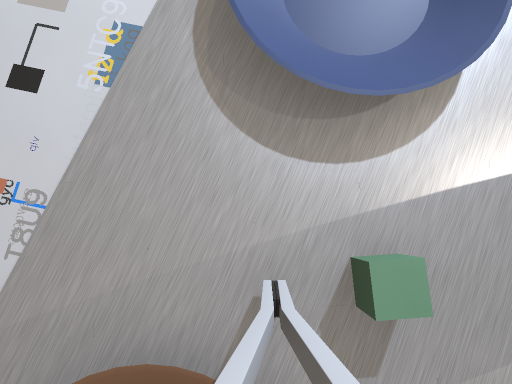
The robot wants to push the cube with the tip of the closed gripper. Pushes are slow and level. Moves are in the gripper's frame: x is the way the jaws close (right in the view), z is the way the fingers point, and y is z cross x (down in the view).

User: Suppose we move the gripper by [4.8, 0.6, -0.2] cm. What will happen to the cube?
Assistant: It slides, and turns counterclockwise by about 30° (seen from above).
